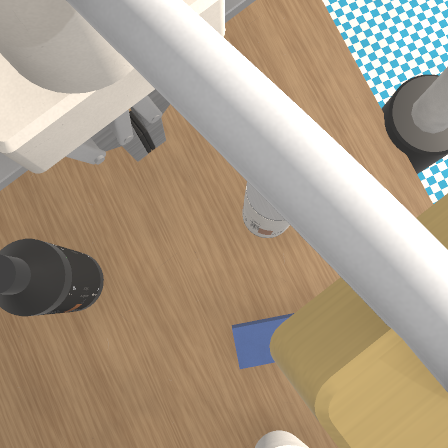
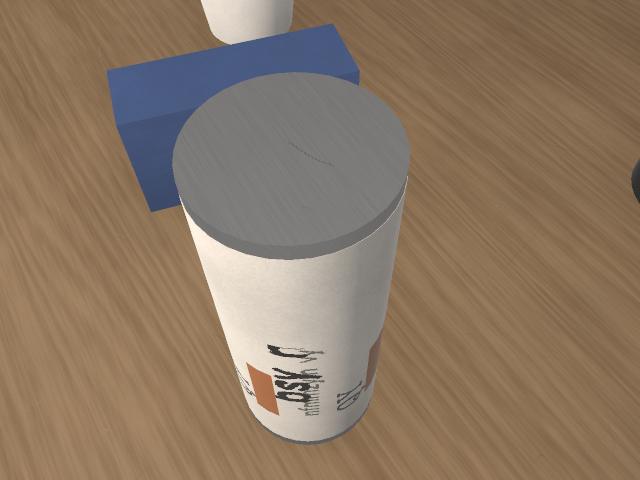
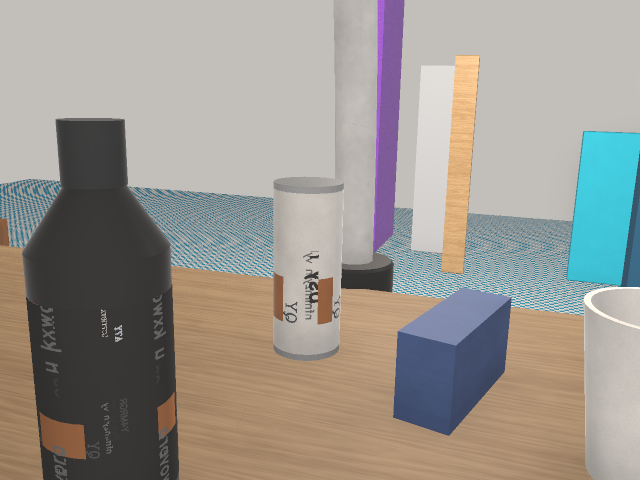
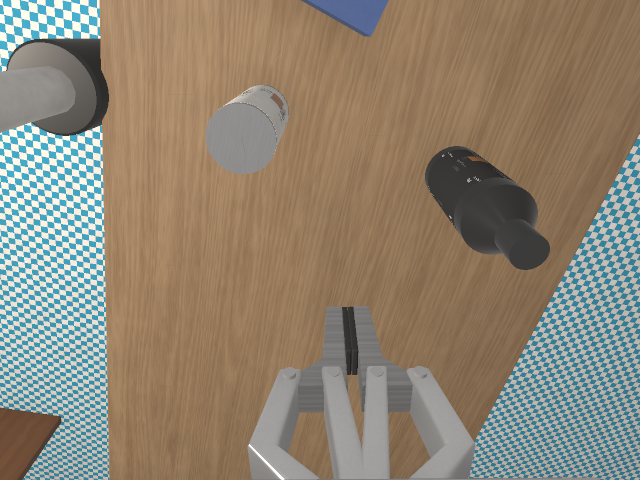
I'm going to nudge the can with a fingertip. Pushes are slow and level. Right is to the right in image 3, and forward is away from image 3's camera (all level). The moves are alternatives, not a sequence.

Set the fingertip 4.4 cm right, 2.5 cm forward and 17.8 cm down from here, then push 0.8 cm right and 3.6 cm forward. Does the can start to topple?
Yes

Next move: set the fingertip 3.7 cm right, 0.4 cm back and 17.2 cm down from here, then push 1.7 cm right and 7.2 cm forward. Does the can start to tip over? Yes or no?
Yes
